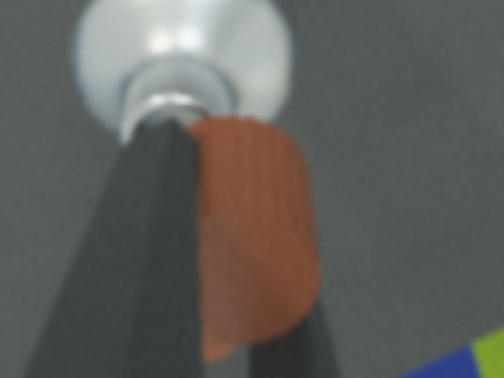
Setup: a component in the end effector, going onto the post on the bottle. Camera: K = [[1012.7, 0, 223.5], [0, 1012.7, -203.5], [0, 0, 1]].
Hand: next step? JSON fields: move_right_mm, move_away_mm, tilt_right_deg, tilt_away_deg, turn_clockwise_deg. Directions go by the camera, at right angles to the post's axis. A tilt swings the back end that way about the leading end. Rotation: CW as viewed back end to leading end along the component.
{"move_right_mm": -8.7, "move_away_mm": 2.6, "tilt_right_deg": -2, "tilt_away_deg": -1, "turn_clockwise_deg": 0}
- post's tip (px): (173, 142)
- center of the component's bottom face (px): (231, 178)
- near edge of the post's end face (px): (176, 98)
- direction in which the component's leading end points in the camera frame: [0.00, -0.37, 0.93]
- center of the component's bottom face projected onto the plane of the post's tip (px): (233, 133)
